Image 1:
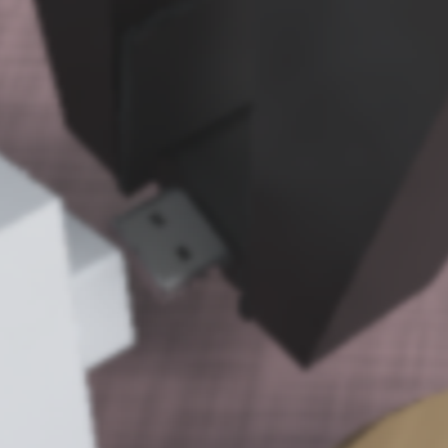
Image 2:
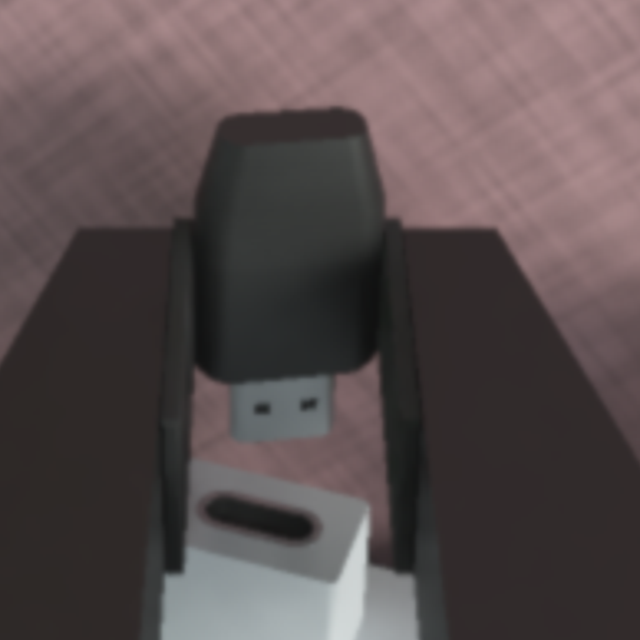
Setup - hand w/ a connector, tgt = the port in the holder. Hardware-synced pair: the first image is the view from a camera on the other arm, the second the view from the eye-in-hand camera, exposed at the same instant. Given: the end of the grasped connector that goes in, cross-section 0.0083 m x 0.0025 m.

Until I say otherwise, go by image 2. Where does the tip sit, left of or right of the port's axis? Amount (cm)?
0.15 cm right
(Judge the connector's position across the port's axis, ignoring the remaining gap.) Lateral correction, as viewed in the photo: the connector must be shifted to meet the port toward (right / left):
Left
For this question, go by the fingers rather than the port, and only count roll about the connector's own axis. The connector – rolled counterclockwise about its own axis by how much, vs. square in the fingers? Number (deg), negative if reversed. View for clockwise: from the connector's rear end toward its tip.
10
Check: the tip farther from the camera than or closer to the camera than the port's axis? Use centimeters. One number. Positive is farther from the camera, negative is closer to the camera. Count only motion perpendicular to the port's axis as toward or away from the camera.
0.32
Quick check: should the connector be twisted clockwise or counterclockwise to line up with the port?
clockwise
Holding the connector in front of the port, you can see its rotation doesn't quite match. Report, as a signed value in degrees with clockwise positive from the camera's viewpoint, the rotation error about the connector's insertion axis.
-28 degrees
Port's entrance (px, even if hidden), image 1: (69, 257)
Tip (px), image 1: (135, 261)
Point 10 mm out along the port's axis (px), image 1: (167, 203)
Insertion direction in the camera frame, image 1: [-0.78, 0.42, -0.46]
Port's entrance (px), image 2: (259, 518)
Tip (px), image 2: (281, 431)
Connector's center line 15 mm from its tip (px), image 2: (287, 268)
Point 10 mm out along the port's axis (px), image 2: (262, 413)
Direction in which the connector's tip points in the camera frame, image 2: [-0.03, 0.92, 0.38]
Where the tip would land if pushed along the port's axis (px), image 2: (279, 491)
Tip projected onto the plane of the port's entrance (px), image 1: (78, 293)
